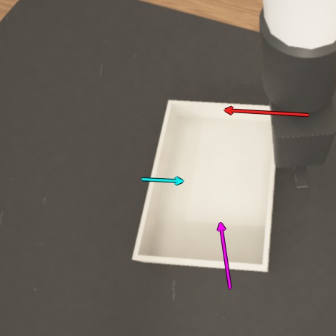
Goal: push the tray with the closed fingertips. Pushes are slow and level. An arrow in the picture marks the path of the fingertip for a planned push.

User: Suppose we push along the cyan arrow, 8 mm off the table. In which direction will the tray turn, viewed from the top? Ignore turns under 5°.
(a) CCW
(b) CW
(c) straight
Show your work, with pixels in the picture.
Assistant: The push goes from (142, 179) to (182, 181).
In the picture, it goes mostly right.
The center of mass is at (216, 182).
The push's line passes through the center of mass.
Pushing right, through the center of mass, slides it with almost no turn.
Answer: c
